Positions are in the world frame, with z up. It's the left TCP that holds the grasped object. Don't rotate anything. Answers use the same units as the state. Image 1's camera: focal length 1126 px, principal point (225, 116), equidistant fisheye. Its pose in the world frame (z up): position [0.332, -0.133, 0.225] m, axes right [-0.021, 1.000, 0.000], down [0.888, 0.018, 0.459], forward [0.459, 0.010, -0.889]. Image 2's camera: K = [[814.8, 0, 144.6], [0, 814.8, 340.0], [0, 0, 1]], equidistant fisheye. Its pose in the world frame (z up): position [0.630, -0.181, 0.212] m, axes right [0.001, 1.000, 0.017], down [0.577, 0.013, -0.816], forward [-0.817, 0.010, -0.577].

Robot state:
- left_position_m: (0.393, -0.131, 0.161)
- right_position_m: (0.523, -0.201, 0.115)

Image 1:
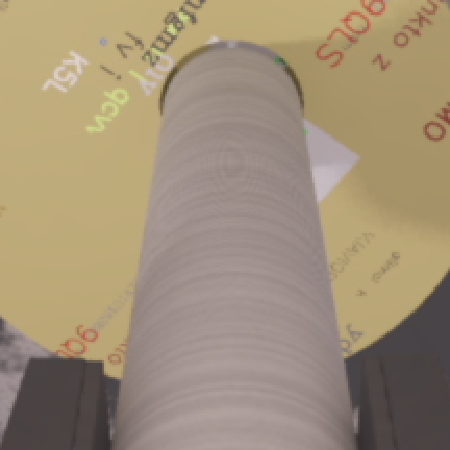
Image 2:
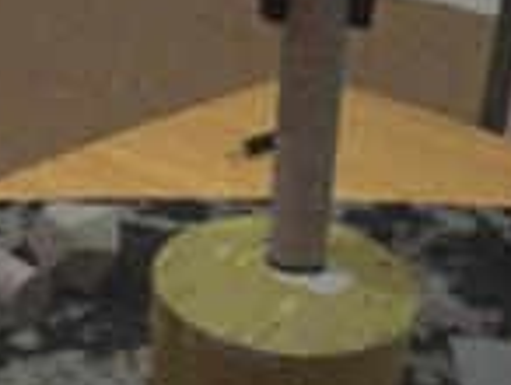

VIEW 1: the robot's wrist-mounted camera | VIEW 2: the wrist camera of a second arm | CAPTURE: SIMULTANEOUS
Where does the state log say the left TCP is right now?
(0.393, -0.131, 0.161)

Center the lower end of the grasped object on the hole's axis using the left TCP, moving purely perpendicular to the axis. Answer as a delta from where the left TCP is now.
(-0.001, 0.000, 0.000)
